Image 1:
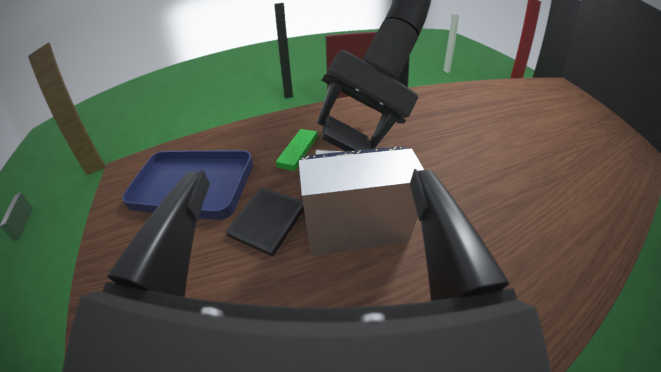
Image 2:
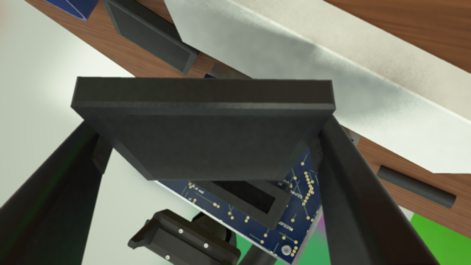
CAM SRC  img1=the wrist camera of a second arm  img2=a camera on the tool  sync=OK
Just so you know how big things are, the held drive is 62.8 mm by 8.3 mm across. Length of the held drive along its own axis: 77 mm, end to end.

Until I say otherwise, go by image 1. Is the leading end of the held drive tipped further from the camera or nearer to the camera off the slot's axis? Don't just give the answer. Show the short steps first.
Leading end at (348, 149)
50 mm back along its center line: (347, 134)
If it were straight, that would be at (340, 125)
The difference has a component of 9.4 px further from the camera
At about 0.67 px/mm, that's 9.4 / 0.67 = 14.0 mm
Its tail end leans asin(14.0 / 50) = 16° that way, so its leading end points nearer to the camera
=> nearer

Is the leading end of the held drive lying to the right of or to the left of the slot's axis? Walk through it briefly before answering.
Leading end at (348, 149), slot at (348, 158)
Gap along the axis ≈ 18.4 mm
Pushed straight in, it lands at (351, 159)
Its miss has a component of 2.9 px to the right
Scale that way ≈ 0.97 px/mm
Offset = 2.9 / 0.97 = 3.0 mm
=> right

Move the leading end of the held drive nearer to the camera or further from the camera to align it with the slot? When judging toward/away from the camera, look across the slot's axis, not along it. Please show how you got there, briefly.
Image 1: leading end at (348, 149), slot at (348, 158)
Image 2: leading end at (216, 172), slot at (219, 176)
Let g be the gap along the axis, d the offset away from image 1's camera, and s the offset to the right in image 1
s ≈ 3.0 mm
In image 1 it looks 9.8 mm out along the axis: 0.65 g - 0.76 d + 0.01 s = 9.8
In image 2 it looks -1.2 mm across the axis (down is positive): -0.91 d + 0.42 s = -1.2
Solving: g = 18.2 mm, d = 2.7 mm
=> nearer

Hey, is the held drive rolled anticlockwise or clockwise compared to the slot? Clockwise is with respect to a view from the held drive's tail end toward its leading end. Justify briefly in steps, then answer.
Across its leading end, its midline runs from (323, 136) to (371, 161)
Matched to the slot, that would run from (320, 149) to (376, 148)
So it's rolled about 31° anticlockwise
=> anticlockwise

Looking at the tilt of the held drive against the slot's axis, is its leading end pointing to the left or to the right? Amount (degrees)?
left, 5°

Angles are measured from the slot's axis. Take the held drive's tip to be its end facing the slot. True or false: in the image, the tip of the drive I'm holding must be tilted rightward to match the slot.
True
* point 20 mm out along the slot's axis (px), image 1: (344, 147)
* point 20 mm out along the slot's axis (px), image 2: (206, 171)
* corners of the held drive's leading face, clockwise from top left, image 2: (151, 165), (279, 166), (280, 179), (150, 179)
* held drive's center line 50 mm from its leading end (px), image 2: (210, 132)
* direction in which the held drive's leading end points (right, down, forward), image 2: [-0.04, 0.38, 0.93]
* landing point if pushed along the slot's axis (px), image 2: (226, 176)

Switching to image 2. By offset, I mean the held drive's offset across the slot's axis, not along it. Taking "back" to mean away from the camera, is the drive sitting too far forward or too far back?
too far forward
